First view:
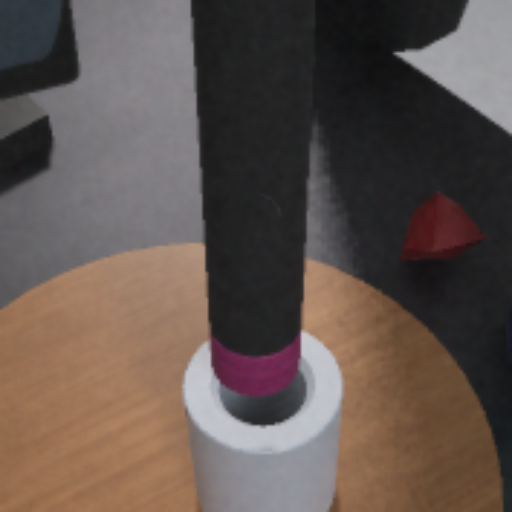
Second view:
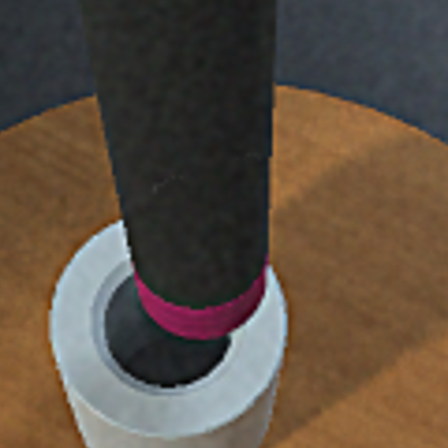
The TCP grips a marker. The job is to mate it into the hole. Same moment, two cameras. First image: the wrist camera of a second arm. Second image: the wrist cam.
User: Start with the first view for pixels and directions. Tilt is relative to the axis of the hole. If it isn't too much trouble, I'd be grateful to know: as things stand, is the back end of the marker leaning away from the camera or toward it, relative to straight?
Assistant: Away
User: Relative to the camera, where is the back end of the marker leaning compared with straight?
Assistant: Away from the camera
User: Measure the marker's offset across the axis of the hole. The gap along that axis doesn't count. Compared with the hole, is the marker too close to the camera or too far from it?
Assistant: Too close
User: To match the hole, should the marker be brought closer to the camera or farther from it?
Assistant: Farther
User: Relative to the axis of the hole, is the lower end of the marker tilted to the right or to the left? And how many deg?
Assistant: left, 1°
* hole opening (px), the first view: [262, 384]
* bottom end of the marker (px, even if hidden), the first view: [255, 363]
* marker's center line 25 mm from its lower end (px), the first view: [255, 271]
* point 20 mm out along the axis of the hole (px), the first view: [260, 320]
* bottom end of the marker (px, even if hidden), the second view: [202, 278]
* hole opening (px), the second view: [168, 320]
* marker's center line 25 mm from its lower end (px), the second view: [195, 200]
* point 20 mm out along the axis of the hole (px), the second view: [165, 269]
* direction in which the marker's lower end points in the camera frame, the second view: [-0.13, 0.40, 0.91]
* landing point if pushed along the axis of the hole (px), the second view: [201, 311]
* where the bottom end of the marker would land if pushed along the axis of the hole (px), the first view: [257, 403]
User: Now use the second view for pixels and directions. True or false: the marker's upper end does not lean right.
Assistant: true
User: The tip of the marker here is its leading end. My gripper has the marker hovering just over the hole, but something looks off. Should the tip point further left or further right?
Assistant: Further left.
